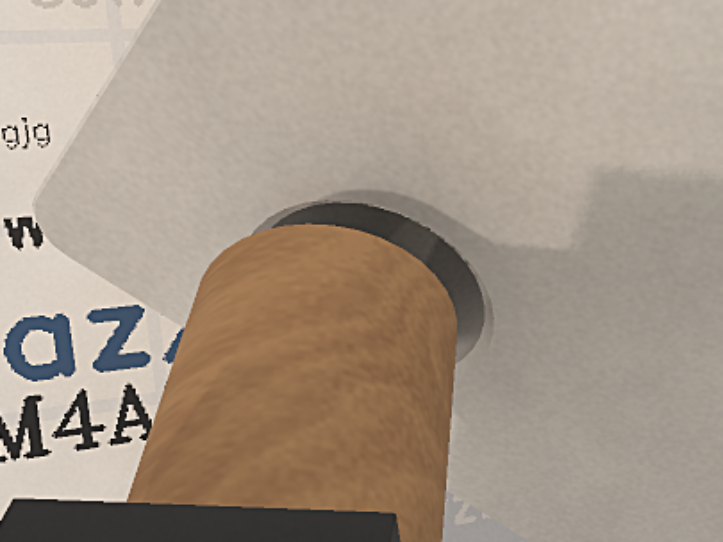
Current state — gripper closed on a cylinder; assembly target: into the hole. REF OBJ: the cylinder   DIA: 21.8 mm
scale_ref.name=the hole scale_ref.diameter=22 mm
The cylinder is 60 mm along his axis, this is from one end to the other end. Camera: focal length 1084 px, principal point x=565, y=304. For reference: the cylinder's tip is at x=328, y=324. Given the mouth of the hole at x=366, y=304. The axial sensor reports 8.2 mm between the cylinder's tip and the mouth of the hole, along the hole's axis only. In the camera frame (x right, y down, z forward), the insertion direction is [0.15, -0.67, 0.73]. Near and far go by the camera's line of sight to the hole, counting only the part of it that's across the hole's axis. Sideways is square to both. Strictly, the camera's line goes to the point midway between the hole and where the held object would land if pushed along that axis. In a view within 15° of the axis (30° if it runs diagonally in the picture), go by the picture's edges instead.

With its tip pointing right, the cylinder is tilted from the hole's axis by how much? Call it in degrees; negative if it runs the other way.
-9.3

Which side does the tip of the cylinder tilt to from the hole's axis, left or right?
left

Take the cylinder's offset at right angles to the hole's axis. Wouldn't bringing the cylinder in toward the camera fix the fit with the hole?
No

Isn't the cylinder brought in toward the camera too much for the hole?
Yes

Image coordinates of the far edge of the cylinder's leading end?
x=296, y=403

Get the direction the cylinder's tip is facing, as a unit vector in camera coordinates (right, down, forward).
[-0.02, -0.68, 0.73]

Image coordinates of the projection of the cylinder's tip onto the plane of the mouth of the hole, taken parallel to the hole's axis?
x=356, y=262

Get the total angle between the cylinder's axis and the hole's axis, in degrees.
10.0 deg
